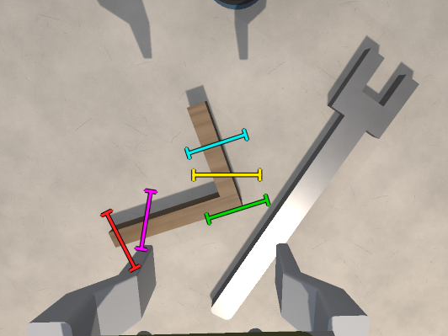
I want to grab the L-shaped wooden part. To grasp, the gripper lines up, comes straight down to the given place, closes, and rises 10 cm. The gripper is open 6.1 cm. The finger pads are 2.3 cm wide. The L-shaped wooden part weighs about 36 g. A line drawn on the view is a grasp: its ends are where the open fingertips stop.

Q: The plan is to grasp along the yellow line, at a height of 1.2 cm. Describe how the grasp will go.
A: It's held firmly, and lifts cleanly.
